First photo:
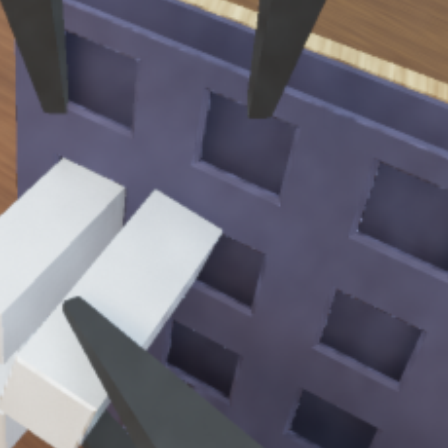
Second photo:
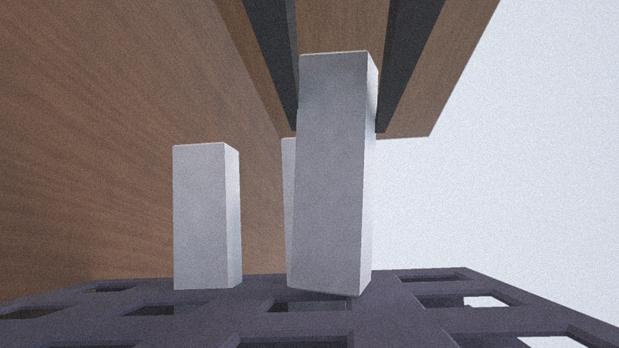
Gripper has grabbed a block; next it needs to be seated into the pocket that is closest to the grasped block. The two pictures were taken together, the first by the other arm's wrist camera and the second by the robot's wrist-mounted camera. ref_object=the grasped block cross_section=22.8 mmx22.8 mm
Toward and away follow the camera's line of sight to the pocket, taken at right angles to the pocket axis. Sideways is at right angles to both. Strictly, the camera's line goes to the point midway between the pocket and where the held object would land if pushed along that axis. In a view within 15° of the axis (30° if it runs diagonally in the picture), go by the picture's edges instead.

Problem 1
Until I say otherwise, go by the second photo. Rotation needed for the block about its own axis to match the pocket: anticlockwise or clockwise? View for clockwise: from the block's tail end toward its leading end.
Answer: anticlockwise

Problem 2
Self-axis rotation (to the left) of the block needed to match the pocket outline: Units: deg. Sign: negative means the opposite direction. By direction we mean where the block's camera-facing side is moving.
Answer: -12

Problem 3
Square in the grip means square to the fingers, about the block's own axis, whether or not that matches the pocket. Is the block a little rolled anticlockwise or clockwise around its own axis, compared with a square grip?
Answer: clockwise

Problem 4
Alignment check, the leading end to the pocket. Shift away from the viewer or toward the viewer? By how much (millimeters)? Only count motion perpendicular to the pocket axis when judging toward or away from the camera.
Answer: toward, 13 mm

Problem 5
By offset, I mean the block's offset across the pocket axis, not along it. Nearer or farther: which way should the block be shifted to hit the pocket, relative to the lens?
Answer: Nearer

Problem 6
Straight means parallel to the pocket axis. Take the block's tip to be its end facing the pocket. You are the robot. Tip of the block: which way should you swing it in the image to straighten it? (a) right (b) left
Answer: a

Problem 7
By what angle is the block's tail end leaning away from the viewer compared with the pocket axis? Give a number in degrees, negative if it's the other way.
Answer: -5

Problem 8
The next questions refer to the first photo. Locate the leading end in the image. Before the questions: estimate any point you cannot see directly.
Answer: (176, 234)

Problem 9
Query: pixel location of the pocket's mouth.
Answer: (218, 267)

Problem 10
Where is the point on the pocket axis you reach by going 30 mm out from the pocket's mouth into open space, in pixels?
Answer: (167, 331)

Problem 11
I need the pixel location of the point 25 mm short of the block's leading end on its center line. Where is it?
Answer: (139, 283)

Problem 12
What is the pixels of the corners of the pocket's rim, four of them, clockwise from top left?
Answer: (187, 220), (262, 257), (249, 312), (178, 276)

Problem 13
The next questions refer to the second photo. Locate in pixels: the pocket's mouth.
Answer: (306, 301)

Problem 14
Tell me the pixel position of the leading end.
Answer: (332, 285)

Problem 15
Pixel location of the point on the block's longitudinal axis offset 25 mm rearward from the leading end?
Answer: (335, 213)

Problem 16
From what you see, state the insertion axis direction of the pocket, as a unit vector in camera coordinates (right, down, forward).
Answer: [0.05, 0.99, -0.11]

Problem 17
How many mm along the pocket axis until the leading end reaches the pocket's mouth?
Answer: 3 mm

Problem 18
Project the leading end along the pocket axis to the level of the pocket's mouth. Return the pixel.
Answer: (333, 293)

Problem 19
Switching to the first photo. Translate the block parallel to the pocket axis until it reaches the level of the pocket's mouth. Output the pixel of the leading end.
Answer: (180, 229)
